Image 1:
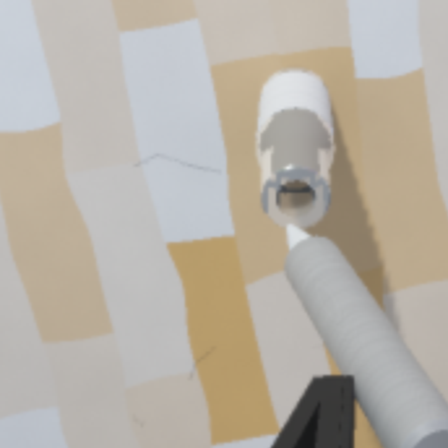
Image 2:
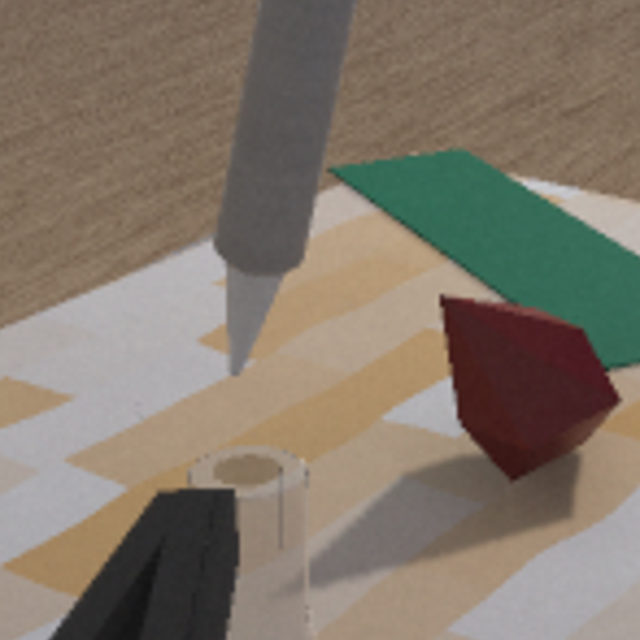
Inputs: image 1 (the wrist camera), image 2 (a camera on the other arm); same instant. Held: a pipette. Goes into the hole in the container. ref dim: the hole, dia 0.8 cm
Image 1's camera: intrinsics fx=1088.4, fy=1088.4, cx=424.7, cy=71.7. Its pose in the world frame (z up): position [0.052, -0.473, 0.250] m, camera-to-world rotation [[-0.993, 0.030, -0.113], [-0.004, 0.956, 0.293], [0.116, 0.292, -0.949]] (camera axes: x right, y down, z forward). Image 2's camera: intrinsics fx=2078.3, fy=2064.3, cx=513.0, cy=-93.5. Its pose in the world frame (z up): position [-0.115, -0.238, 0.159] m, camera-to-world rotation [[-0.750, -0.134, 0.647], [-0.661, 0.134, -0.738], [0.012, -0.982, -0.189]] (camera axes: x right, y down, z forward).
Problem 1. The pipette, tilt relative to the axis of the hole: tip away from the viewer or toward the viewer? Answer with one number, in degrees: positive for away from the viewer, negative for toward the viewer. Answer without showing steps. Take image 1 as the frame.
2
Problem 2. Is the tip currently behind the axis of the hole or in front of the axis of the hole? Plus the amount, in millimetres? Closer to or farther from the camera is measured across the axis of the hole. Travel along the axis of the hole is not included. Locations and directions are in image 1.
Behind, 0.7 mm
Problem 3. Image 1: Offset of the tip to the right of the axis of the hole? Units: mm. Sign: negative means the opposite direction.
-1.1
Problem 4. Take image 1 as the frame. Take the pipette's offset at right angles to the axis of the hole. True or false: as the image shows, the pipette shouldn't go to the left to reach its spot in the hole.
True
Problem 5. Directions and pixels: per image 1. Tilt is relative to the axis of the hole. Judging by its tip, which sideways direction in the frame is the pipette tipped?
Left
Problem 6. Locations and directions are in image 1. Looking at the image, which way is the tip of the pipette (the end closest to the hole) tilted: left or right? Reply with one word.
left
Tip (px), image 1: [290, 227]
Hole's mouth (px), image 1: [295, 198]
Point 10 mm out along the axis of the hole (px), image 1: [296, 219]
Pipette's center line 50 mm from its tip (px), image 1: [373, 358]
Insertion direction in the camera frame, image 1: [-0.12, -0.29, 0.95]
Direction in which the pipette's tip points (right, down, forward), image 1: [-0.36, -0.26, 0.90]
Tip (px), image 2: [235, 372]
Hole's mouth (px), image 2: [247, 470]
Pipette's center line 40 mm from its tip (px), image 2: [296, 58]
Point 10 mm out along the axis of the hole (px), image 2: [246, 389]
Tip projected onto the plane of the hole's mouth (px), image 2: [236, 469]
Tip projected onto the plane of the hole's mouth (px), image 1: [290, 202]
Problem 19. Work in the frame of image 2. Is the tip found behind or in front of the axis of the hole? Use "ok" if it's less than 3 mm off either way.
ok
